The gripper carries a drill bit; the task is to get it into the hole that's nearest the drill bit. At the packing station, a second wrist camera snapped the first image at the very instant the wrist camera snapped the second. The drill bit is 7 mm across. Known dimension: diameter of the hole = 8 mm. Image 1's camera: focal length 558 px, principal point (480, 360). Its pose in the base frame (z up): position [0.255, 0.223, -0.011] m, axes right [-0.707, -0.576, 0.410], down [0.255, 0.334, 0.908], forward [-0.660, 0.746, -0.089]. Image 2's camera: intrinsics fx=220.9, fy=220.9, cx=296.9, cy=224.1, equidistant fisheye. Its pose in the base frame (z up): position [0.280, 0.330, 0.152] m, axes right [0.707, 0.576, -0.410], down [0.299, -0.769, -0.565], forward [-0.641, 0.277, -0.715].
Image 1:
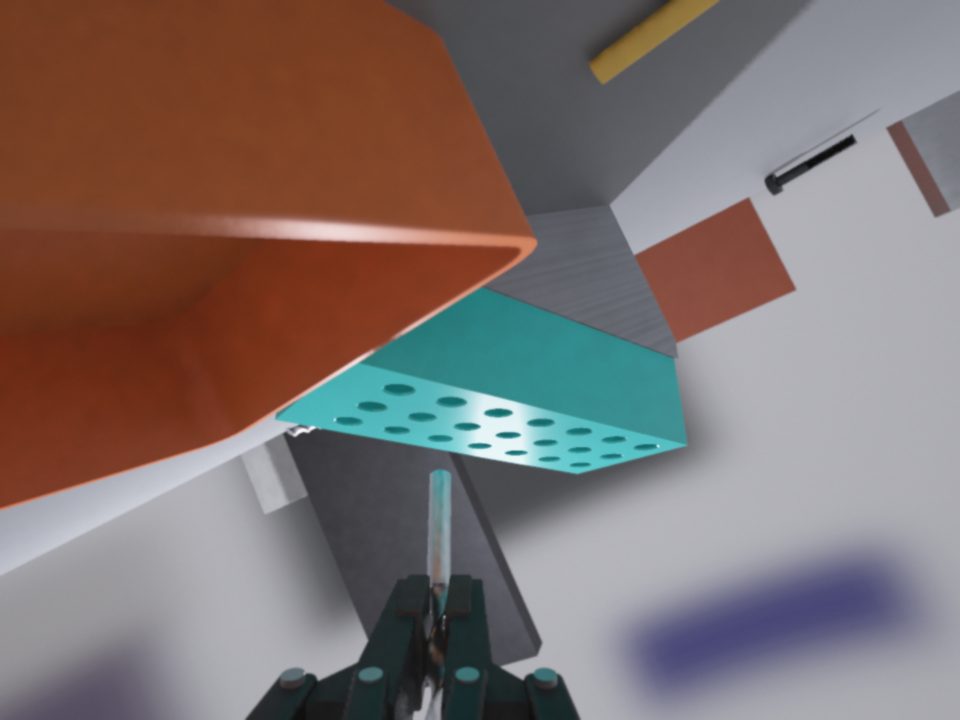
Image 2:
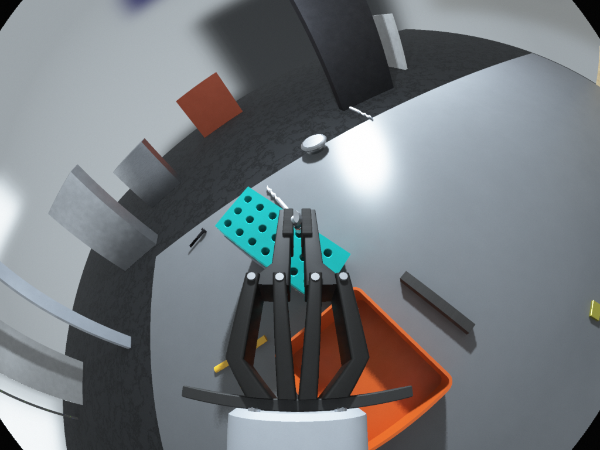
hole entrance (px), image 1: (440, 438)
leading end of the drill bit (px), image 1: (440, 473)
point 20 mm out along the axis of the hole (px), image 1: (438, 497)
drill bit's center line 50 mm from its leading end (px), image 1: (437, 635)
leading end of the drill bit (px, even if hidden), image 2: (299, 229)
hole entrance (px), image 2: (299, 233)
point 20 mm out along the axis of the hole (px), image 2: (299, 227)
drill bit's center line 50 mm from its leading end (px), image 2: (297, 223)
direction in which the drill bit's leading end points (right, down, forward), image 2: [0.03, 0.11, 0.99]
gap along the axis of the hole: 11.9 mm
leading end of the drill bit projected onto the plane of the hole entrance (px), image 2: (299, 233)
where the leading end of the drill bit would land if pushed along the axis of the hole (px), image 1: (441, 438)
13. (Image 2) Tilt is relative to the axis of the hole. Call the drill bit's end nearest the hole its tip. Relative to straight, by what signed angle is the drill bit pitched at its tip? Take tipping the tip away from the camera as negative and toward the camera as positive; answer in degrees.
-13.4°
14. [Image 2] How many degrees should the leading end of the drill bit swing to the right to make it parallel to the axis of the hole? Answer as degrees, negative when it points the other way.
-1.3
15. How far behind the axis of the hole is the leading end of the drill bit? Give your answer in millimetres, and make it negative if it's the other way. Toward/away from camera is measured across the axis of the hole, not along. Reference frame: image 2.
0.4
